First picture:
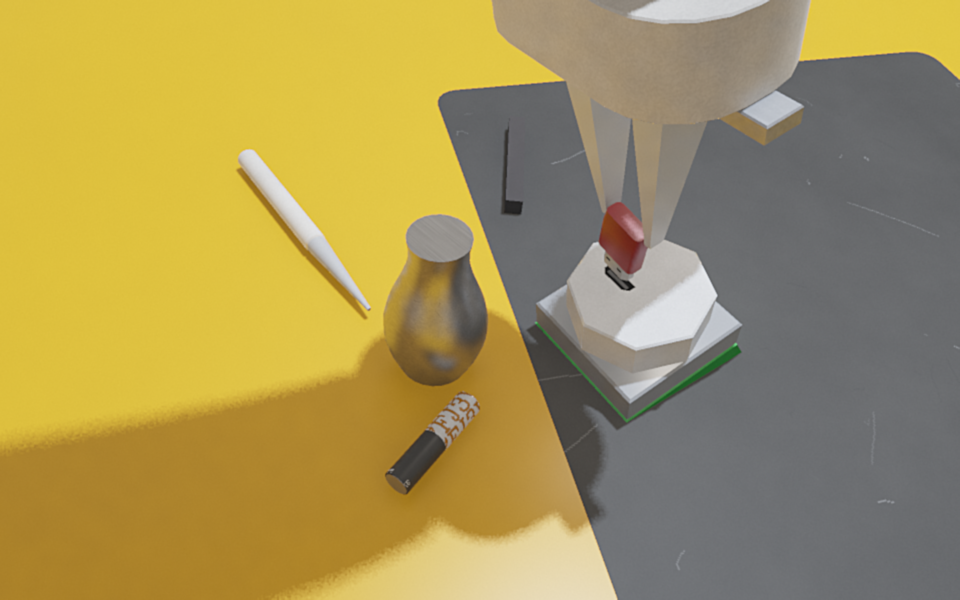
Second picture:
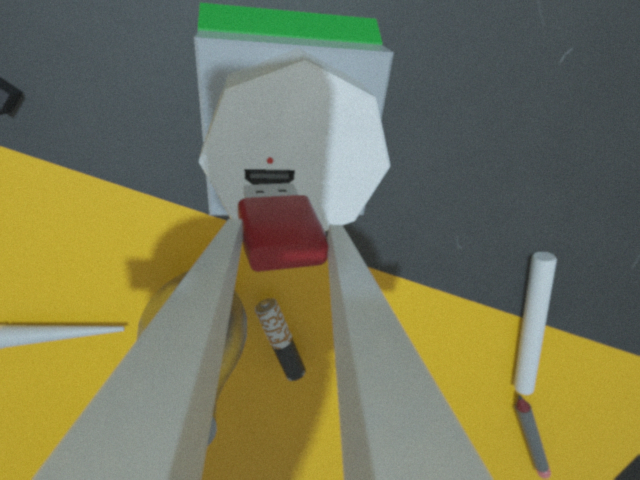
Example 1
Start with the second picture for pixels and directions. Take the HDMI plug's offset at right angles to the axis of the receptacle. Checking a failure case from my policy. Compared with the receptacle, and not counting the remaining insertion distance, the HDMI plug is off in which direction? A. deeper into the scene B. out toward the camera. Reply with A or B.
A

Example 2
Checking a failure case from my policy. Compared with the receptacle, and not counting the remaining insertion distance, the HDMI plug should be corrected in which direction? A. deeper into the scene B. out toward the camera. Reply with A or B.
B

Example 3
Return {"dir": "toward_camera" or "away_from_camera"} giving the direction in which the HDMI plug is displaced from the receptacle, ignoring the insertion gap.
{"dir": "away_from_camera"}

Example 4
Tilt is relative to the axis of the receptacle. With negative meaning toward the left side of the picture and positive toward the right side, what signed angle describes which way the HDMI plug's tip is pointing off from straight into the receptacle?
-7°

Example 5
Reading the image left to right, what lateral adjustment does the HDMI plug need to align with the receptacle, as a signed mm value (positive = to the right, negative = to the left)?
+0.7 mm
